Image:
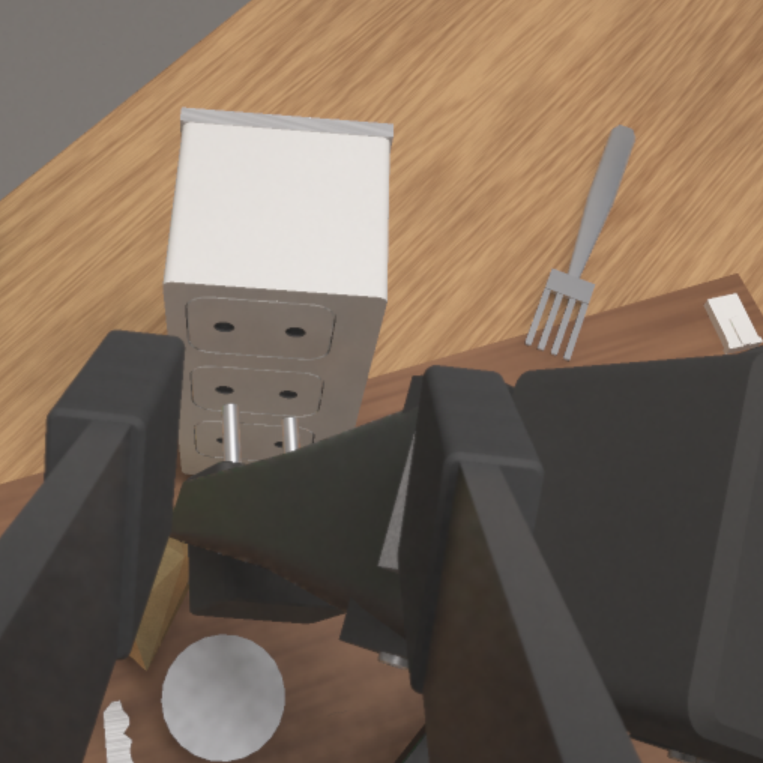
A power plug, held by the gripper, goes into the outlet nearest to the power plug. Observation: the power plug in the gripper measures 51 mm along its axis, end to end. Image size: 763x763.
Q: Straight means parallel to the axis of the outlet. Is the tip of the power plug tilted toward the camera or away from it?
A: toward
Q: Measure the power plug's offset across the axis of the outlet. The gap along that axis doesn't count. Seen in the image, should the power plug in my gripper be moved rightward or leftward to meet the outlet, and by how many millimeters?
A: Leftward, 1.8 mm
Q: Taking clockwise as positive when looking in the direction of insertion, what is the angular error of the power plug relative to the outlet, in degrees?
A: 35°
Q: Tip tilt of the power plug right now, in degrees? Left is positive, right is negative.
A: +7°
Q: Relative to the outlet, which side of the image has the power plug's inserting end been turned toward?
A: Left
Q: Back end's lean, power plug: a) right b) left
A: a
